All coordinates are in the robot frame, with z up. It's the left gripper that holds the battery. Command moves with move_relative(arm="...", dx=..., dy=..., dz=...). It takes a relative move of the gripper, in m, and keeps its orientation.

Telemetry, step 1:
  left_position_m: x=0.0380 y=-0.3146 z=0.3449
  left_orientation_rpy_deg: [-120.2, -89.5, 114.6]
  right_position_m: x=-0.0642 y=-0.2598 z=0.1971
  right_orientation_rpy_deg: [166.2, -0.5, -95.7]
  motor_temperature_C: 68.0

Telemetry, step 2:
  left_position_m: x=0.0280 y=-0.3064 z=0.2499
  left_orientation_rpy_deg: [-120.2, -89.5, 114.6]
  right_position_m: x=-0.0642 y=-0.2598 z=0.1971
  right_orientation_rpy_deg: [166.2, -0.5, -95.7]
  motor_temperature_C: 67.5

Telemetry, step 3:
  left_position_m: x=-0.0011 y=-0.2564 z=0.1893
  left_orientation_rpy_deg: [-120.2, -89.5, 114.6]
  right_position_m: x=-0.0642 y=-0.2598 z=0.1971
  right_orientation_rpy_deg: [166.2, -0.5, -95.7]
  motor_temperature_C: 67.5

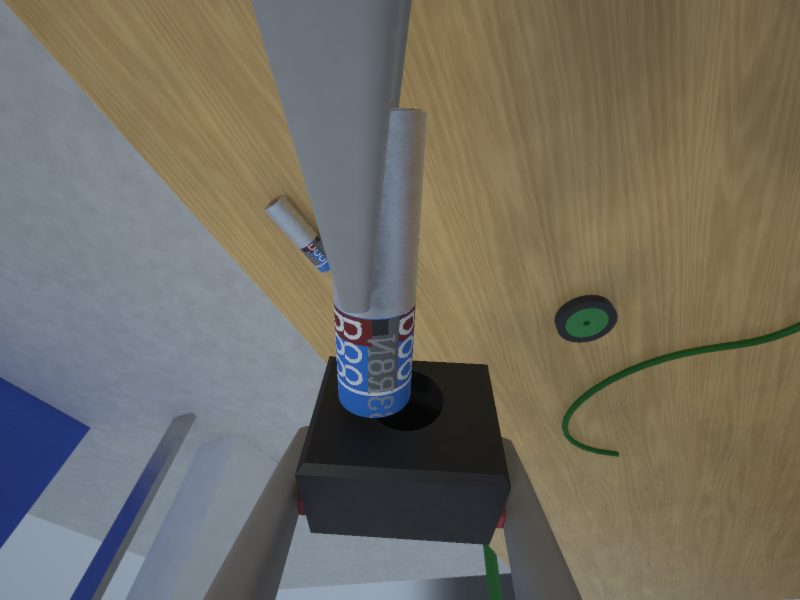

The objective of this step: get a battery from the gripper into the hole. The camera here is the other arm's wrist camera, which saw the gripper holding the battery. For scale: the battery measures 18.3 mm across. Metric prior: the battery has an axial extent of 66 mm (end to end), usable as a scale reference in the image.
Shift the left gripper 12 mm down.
move_relative(arm="left", dx=0.0000, dy=0.0000, dz=-0.0120)
